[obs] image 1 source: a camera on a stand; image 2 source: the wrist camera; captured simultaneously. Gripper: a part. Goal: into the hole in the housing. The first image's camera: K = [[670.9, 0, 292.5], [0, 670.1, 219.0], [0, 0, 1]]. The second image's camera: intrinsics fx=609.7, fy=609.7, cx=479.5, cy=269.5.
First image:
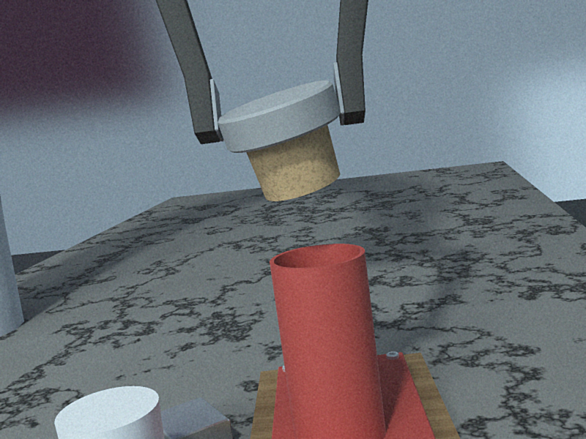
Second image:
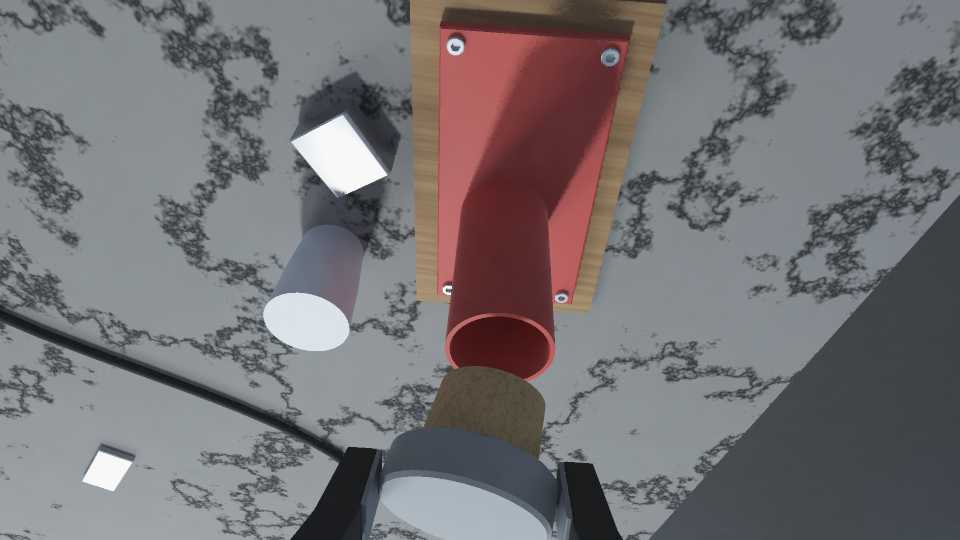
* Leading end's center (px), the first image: (302, 185)
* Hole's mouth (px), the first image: (316, 255)
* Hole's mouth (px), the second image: (499, 351)
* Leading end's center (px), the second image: (492, 396)
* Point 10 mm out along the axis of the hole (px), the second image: (498, 376)
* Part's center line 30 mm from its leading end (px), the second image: (465, 502)
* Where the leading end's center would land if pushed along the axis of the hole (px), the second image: (495, 329)
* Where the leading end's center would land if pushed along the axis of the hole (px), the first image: (311, 250)
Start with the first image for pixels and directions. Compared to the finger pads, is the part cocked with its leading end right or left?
Right
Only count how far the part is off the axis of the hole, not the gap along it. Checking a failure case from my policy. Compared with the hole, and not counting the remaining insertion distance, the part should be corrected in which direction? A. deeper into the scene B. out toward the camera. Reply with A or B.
B
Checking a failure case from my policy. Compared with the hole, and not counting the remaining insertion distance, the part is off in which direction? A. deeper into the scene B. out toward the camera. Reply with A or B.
A
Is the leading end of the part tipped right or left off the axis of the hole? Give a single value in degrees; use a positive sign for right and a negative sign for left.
11
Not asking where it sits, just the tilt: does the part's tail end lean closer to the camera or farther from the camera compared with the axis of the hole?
Closer
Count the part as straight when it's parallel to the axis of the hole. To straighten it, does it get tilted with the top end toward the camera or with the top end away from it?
Top away
